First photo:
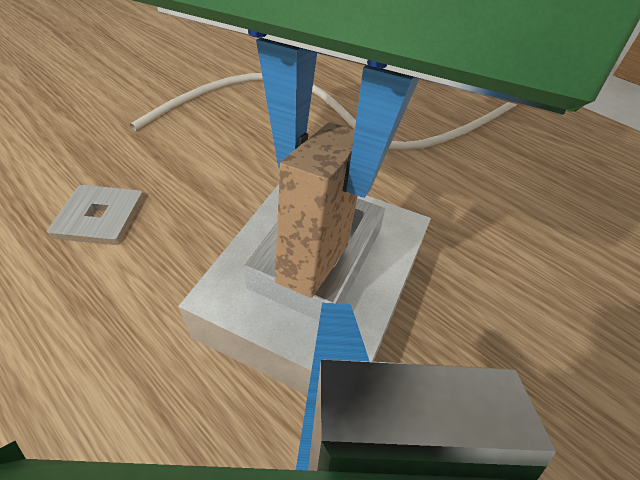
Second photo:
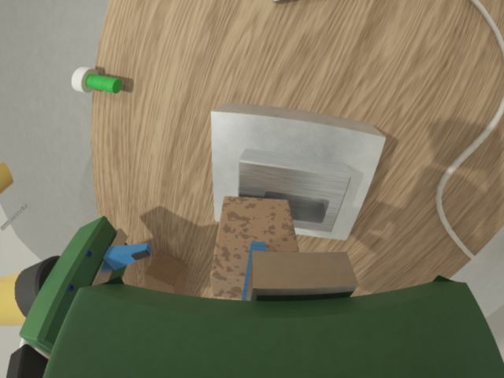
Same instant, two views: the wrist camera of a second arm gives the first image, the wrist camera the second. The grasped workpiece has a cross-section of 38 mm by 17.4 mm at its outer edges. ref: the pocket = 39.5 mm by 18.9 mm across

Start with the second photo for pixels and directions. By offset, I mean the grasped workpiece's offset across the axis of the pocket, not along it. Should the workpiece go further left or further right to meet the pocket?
right

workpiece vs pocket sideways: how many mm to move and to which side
24 mm, right

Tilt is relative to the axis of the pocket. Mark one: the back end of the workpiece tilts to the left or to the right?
right

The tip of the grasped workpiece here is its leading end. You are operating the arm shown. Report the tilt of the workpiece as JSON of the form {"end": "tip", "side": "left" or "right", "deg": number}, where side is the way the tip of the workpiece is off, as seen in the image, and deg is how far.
{"end": "tip", "side": "left", "deg": 10}

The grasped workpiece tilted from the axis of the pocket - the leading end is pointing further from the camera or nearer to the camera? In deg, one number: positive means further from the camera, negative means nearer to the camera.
+1

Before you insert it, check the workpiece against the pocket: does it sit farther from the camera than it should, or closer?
Farther

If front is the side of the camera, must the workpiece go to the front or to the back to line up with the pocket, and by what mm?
To the front, 1 mm.
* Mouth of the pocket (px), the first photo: (332, 231)
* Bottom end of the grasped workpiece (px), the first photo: (313, 262)
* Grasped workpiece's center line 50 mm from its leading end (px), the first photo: (326, 159)
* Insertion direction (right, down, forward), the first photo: [-0.05, 0.65, 0.76]
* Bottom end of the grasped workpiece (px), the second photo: (255, 209)
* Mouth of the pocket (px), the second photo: (295, 208)
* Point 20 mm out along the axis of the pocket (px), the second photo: (294, 230)
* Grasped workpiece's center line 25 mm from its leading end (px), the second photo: (255, 239)
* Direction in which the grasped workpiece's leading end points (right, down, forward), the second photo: [0.00, -0.54, 0.84]
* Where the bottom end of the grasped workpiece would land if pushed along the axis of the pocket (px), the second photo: (256, 204)
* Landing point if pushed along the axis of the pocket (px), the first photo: (313, 269)

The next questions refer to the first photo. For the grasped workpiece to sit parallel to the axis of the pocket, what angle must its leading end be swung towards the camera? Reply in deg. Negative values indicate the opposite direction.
-9

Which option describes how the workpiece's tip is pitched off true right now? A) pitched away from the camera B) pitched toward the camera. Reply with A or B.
B
